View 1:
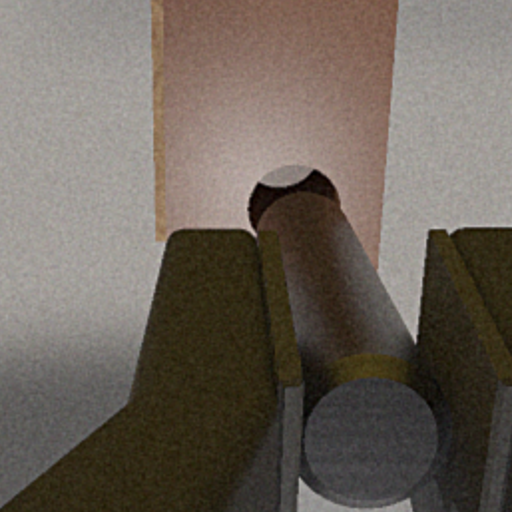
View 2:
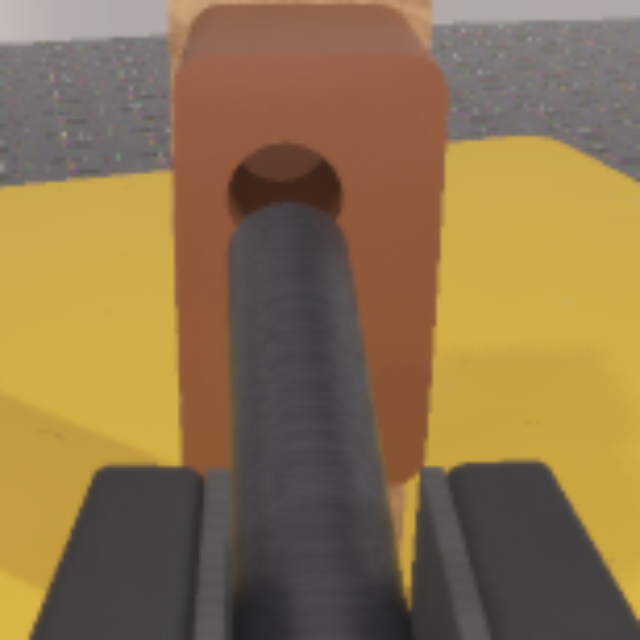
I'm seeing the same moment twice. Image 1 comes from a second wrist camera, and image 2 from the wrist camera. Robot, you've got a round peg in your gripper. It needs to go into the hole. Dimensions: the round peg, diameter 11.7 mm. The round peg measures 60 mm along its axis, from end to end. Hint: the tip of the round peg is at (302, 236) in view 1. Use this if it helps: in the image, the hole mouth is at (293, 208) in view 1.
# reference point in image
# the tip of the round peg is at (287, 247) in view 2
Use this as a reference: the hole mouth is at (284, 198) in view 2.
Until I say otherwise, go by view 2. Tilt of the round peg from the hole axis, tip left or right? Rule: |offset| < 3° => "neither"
neither
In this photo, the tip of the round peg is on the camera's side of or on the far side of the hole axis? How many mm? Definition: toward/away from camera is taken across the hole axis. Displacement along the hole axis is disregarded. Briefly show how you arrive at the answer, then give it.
View 2: tip at (287, 247), hole at (284, 198)
View 1: tip at (302, 236), hole at (293, 208)
Let g be the gap along the axis, d the offset away from view 2's camera, and s the offset to the right in view 2
s ≈ -0.1 mm
In view 2 it looks 4.8 mm out along the axis: 0.34 g + 0.94 d = 4.8
In view 1 it looks 3.7 mm out along the axis: 0.39 g - 0.9 d - 0.16 s = 3.7
Solving: g = 11.6 mm, d = 0.9 mm
Answer: 0.9 mm to the far side
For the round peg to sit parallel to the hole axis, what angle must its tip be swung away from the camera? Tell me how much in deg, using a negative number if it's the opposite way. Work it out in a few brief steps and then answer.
Tip at (287, 247)
30 mm back along its center line: (305, 460)
If it were straight, that would be at (296, 401)
The difference has a component of 62.5 px away from the camera
At about 11.26 px/mm, that's 62.5 / 11.26 = 5.6 mm
Its rear end leans asin(5.6 / 30) = 11° that way, so its tip points towards the camera
Answer: 11
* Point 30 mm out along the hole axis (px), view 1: (318, 315)
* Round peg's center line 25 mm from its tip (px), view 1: (322, 294)
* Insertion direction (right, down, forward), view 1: [-0.01, -0.42, 0.91]
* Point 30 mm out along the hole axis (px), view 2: (292, 321)
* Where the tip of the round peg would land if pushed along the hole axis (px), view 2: (284, 206)
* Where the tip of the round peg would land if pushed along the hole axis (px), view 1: (294, 201)
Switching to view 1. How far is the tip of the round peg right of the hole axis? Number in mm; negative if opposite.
0.2
